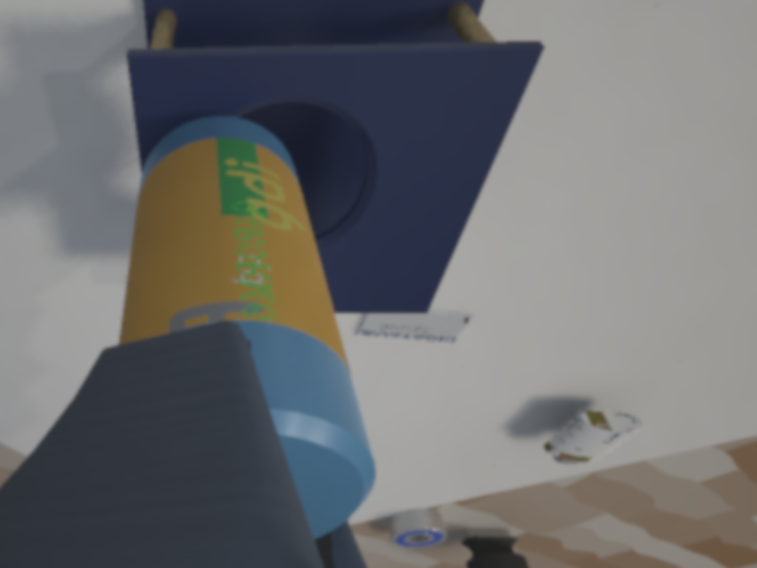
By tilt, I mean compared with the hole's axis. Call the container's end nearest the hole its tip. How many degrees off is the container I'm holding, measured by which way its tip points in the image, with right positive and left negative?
-3°

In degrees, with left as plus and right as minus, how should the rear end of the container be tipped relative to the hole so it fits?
+3°

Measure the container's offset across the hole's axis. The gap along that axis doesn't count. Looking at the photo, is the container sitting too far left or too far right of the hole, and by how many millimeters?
Too far left, 15.8 mm

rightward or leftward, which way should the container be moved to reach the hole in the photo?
rightward

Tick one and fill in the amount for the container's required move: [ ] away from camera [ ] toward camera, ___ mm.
Away from camera, 2.7 mm

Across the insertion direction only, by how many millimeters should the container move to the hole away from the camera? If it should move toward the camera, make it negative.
+2.7 mm

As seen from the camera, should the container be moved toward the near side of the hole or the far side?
far

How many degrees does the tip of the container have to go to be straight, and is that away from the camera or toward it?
4°, toward the camera

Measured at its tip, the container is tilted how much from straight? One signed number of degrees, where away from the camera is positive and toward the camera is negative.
+4°

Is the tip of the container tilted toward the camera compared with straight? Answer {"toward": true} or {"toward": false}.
{"toward": false}
